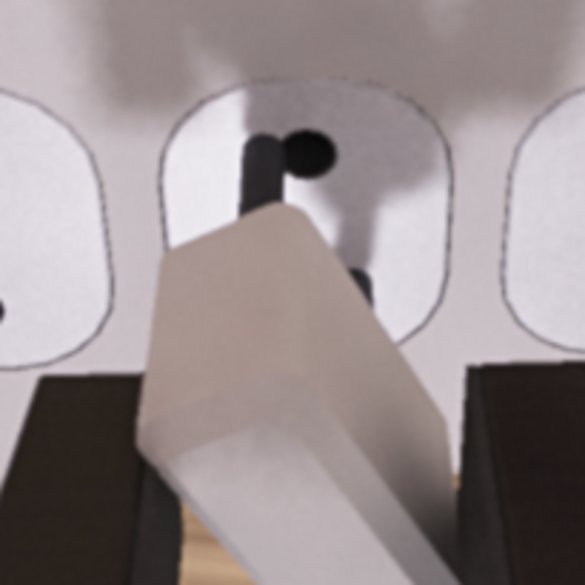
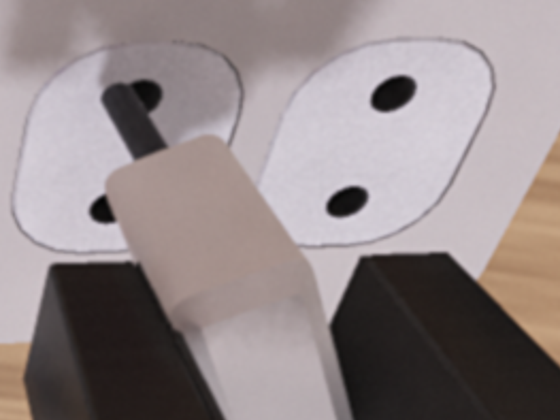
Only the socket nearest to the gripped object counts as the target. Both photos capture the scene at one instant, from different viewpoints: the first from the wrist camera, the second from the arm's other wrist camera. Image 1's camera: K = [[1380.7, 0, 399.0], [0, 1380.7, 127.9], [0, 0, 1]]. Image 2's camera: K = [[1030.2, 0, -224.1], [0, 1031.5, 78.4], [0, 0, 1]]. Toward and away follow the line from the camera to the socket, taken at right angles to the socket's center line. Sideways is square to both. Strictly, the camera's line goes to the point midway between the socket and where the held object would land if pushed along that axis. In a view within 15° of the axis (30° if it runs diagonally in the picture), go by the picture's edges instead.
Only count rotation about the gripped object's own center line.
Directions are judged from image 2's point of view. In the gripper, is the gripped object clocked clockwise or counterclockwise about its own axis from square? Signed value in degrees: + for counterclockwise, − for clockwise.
27
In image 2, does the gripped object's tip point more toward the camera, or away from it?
away
